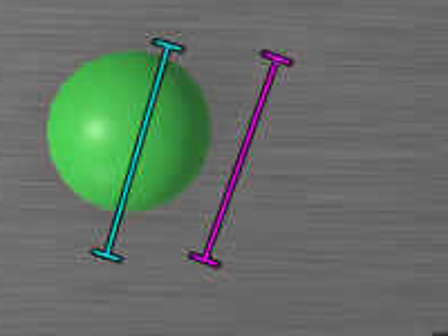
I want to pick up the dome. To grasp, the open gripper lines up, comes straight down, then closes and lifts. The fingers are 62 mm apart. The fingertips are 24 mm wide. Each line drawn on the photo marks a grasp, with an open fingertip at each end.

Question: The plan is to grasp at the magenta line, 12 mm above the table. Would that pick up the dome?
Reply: No
